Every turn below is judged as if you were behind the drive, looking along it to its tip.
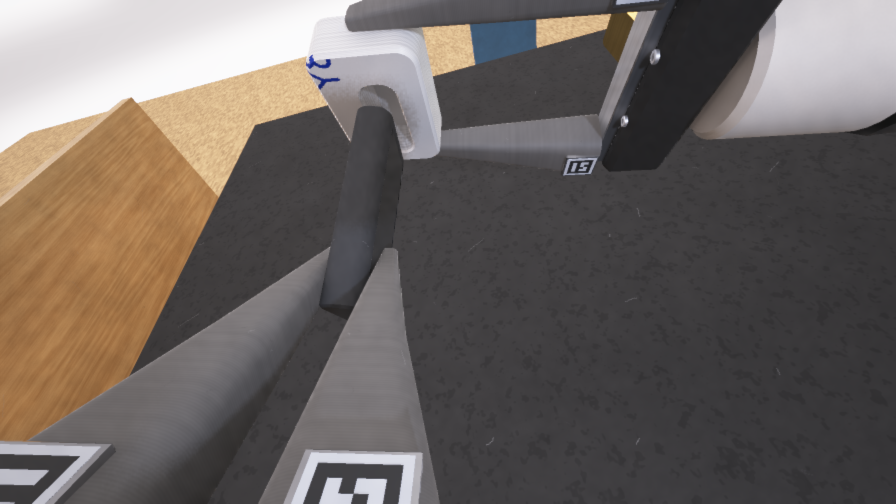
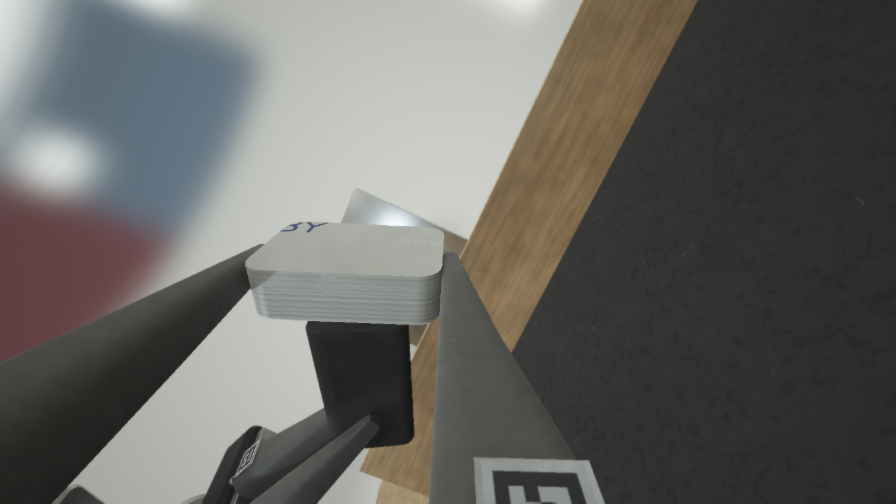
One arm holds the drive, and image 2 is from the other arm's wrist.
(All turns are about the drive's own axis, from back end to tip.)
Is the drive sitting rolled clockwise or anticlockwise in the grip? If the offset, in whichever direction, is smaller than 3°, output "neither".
neither
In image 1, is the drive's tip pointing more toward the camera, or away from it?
Away
